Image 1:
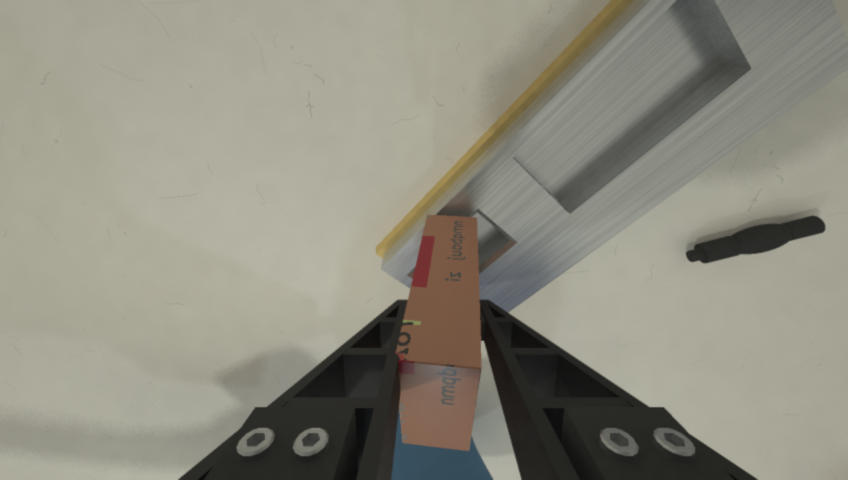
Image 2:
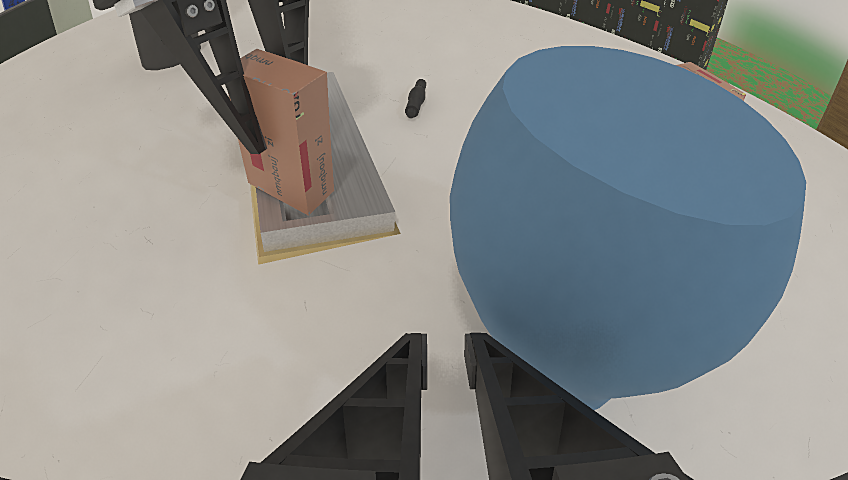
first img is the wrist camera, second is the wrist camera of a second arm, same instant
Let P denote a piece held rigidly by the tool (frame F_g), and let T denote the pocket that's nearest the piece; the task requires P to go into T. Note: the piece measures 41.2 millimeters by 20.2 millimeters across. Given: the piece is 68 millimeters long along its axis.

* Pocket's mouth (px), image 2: (302, 188)
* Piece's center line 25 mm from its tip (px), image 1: (446, 296)
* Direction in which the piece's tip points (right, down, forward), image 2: [-0.08, 0.63, 0.77]
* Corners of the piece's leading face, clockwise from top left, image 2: (248, 183), (274, 161), (334, 191), (308, 216)

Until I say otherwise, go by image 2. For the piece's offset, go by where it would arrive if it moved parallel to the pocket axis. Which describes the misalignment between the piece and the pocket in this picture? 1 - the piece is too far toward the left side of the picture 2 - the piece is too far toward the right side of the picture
1

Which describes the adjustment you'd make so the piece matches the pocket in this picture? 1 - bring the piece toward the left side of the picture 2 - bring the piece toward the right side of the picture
2
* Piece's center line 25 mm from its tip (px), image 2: (284, 148)
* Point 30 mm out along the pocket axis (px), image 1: (467, 306)

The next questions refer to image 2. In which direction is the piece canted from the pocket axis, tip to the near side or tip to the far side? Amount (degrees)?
Far side, 6.3°

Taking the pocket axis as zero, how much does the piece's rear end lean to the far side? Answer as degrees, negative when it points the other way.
-6.3
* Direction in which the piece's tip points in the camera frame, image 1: [0.11, -0.55, 0.83]
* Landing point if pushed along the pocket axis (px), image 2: (290, 190)
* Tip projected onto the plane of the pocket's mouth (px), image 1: (449, 252)

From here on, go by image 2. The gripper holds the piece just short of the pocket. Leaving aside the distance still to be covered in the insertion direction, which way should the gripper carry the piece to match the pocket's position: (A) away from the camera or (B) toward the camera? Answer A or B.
A

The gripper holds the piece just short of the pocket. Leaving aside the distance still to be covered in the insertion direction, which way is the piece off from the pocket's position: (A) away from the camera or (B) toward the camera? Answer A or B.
B
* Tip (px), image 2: (290, 187)

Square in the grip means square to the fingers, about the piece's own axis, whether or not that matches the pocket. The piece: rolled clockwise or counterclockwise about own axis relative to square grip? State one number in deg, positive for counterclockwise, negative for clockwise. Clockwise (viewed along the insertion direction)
0.1

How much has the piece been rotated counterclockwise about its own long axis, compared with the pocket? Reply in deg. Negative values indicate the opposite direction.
41.4
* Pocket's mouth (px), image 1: (460, 259)
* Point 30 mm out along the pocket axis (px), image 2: (298, 138)
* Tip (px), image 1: (450, 256)

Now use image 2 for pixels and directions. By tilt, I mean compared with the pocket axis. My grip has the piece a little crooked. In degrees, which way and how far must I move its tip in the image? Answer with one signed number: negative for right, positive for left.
2.7°

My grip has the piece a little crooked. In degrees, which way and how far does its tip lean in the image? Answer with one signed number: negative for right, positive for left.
-2.7°

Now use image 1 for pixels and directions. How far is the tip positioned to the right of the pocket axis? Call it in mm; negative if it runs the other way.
-4.4
